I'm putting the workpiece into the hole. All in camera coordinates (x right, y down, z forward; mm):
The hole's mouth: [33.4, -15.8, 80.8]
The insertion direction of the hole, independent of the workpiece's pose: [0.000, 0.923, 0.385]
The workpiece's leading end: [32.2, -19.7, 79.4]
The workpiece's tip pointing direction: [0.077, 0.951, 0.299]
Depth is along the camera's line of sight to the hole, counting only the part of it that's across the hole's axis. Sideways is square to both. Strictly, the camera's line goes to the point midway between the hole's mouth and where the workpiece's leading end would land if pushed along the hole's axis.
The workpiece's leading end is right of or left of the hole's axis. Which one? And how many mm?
1.2 mm left
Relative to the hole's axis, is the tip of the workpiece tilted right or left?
right
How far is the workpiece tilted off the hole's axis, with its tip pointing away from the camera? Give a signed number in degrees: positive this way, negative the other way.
-3.1
